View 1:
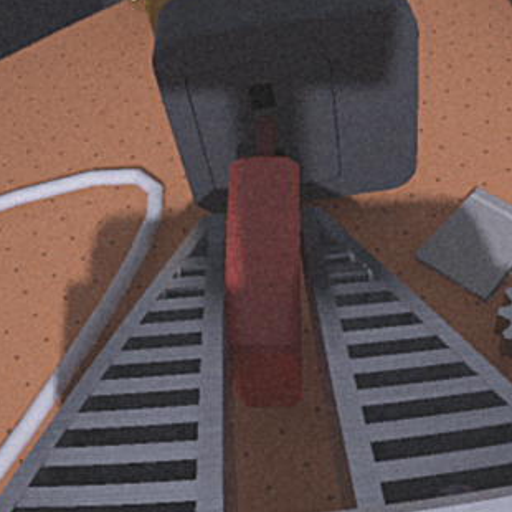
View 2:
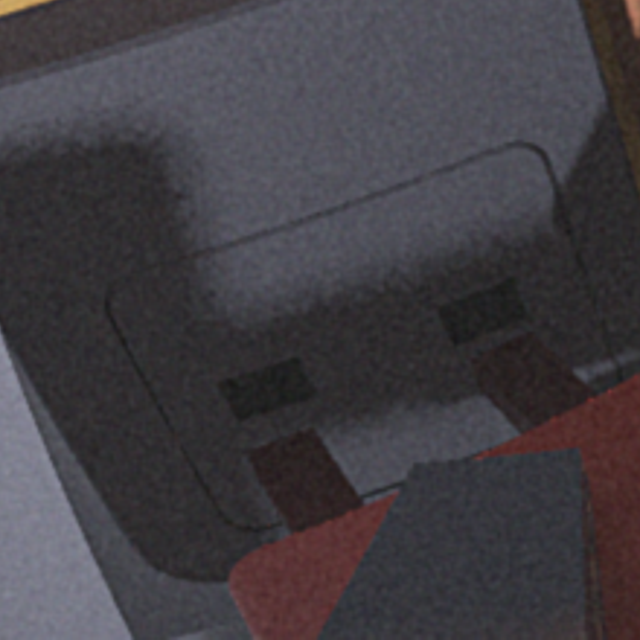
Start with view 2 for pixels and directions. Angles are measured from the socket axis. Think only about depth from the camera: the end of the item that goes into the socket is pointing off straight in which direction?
Toward the camera

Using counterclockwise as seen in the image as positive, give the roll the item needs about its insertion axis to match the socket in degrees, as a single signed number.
5

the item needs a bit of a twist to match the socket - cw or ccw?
ccw

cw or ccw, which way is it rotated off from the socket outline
cw

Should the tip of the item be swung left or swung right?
It should be swung right.

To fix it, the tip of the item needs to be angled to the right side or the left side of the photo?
It needs to be angled to the right side.
